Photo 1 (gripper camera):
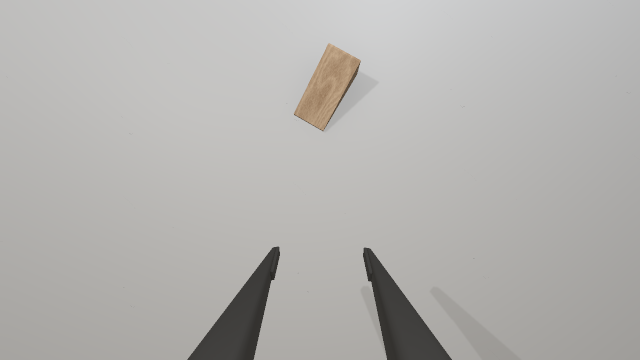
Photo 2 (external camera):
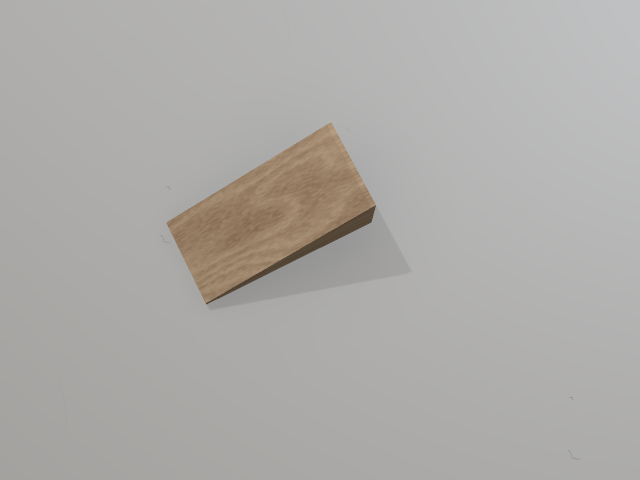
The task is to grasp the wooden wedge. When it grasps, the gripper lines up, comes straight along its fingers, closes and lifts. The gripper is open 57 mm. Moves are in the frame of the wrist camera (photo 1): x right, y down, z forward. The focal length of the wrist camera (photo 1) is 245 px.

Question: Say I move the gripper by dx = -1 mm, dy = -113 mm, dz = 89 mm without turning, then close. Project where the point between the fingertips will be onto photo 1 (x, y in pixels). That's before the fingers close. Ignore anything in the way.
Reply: (319, 118)

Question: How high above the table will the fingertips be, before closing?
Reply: 7 mm

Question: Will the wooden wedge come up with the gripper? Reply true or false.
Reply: false

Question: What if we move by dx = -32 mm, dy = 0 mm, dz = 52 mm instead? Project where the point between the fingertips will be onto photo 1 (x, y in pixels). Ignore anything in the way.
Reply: (285, 234)

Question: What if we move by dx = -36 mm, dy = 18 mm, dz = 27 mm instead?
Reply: (275, 263)

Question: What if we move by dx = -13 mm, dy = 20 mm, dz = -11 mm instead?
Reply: (301, 287)

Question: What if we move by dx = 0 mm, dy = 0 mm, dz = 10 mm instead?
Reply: (321, 246)
